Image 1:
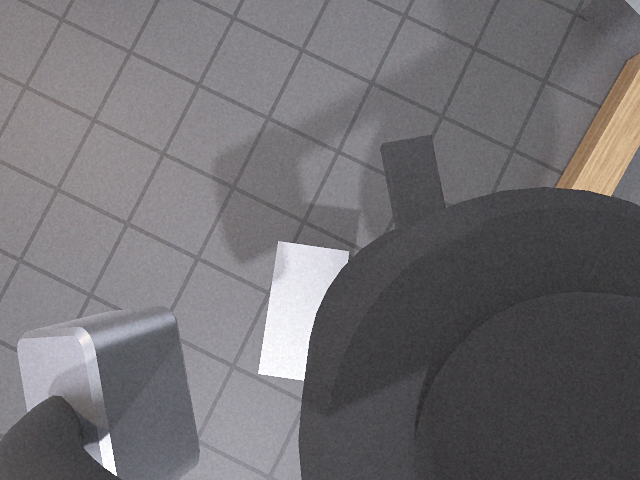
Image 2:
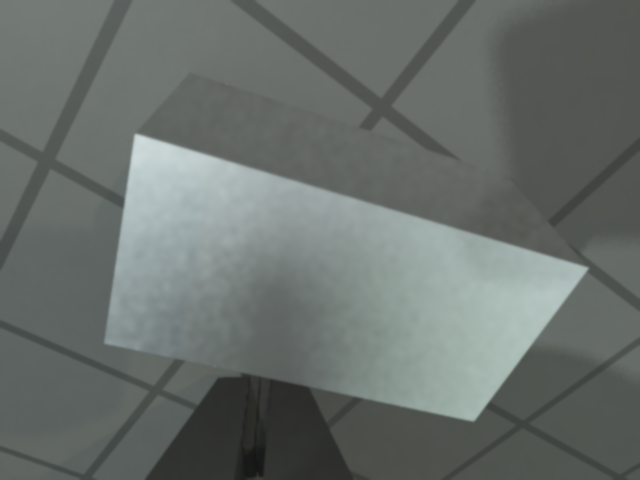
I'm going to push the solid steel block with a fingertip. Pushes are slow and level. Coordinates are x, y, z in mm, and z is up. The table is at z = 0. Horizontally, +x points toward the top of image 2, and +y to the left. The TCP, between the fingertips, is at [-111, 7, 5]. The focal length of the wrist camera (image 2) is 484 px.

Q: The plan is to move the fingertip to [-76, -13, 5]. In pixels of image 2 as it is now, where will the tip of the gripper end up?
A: [357, 258]

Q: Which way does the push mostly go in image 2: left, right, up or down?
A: up

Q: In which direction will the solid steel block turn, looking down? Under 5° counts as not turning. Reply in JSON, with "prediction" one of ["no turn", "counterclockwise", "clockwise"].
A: {"prediction": "counterclockwise"}
